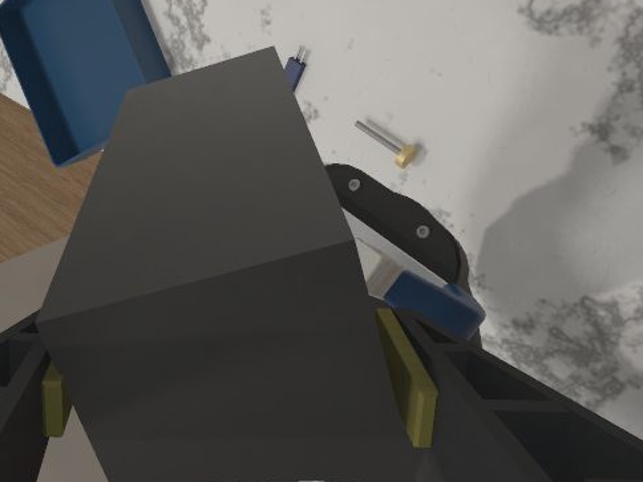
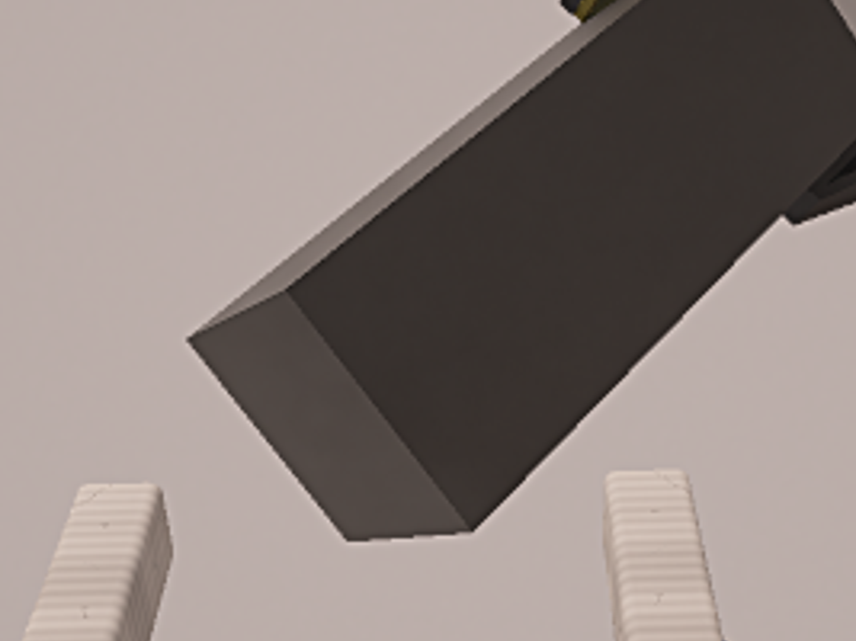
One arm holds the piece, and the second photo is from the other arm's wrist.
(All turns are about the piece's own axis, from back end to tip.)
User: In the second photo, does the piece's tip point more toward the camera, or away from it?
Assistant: toward

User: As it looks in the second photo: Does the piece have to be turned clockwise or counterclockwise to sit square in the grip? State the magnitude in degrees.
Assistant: counterclockwise, 18.3 degrees

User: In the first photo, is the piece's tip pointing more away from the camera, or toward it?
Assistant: away

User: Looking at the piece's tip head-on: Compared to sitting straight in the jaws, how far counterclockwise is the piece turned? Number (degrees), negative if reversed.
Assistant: -18.3
